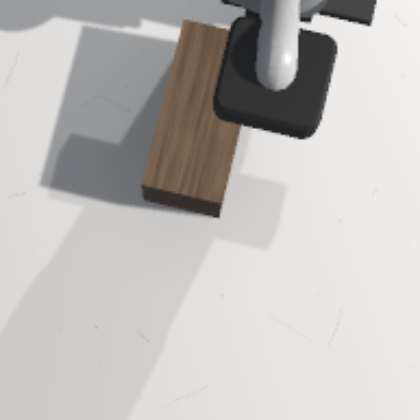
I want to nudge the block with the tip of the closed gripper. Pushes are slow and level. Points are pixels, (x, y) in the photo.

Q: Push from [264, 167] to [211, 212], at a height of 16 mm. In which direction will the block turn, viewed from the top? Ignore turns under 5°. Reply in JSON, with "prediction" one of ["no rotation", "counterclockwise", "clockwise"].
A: {"prediction": "clockwise"}
